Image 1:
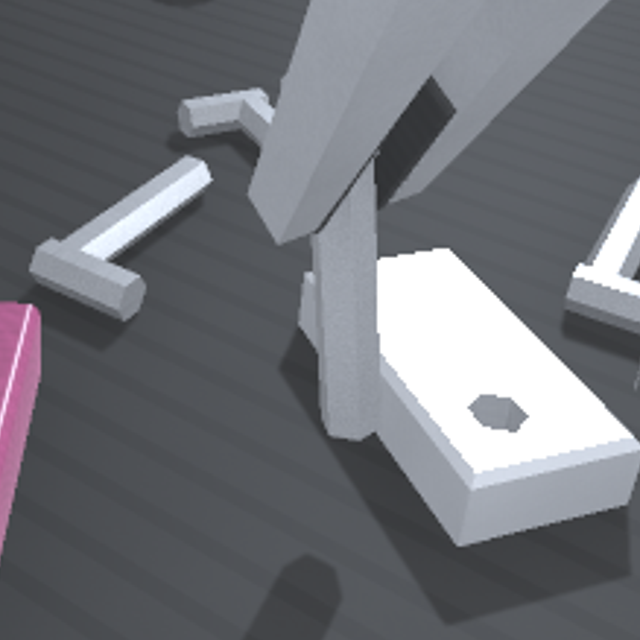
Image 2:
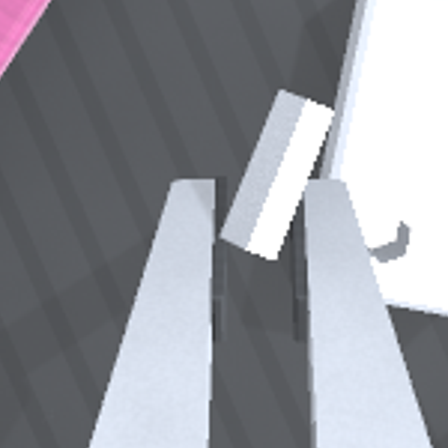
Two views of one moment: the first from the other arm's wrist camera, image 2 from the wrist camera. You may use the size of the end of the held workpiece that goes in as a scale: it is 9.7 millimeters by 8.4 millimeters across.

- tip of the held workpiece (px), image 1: (351, 425)
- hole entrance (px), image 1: (497, 412)
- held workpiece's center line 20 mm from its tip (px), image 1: (346, 315)
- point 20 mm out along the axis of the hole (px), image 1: (521, 312)
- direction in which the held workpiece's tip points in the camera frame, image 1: [0.10, 0.91, 0.40]
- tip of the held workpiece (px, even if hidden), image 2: (259, 197)
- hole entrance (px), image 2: (386, 237)
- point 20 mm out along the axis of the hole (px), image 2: (406, 266)
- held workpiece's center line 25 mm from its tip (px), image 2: (259, 205)
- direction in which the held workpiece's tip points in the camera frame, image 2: [-0.01, 0.14, 0.99]
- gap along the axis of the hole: 0.8 mm
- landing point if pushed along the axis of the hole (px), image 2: (259, 196)
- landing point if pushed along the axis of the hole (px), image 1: (350, 429)
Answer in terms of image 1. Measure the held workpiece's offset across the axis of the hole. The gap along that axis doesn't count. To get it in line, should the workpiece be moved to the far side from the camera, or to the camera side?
To the far side from the camera, 12.4 mm.
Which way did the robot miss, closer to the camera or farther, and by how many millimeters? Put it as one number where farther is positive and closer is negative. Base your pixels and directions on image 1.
-12.4 mm
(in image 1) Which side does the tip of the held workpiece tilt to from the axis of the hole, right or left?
right
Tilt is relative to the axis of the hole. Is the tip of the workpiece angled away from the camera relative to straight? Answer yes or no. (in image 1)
no
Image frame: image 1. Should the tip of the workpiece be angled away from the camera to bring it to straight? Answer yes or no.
yes
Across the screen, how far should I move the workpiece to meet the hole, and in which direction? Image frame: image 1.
21.8 mm to the right
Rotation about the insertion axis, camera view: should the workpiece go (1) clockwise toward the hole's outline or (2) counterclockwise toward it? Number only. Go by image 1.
2
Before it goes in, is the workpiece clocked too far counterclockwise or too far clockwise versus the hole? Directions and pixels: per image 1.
clockwise
